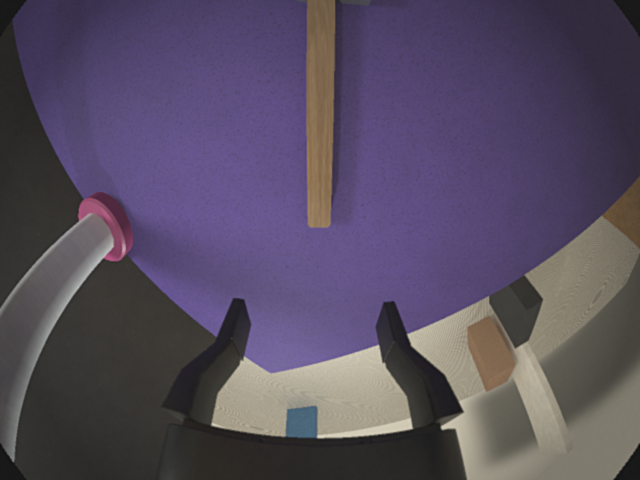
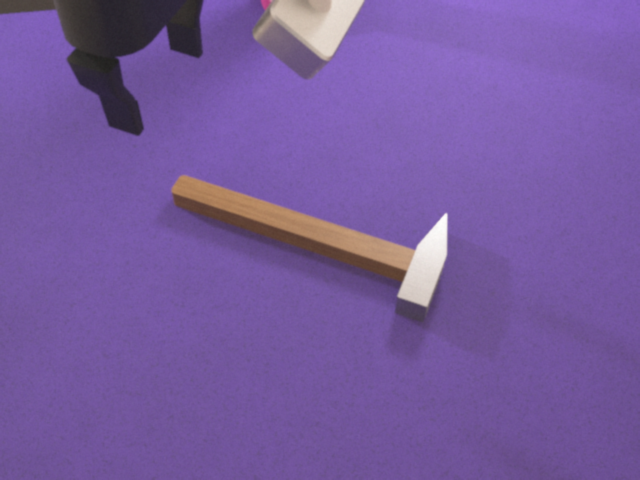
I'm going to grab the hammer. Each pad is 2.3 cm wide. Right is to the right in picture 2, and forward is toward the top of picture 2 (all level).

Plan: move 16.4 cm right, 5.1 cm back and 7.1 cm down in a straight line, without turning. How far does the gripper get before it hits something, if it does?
All the way
